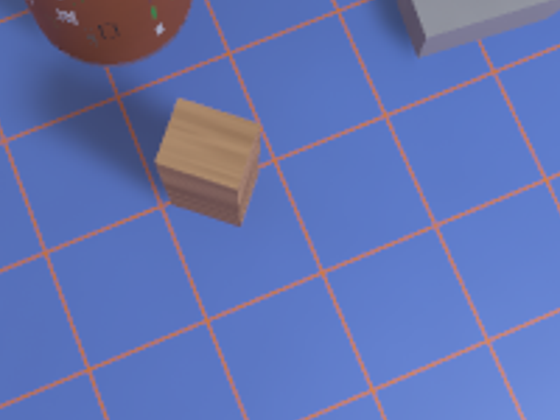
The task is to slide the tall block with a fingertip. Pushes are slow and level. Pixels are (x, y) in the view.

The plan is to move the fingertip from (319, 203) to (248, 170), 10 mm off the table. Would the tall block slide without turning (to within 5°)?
No.
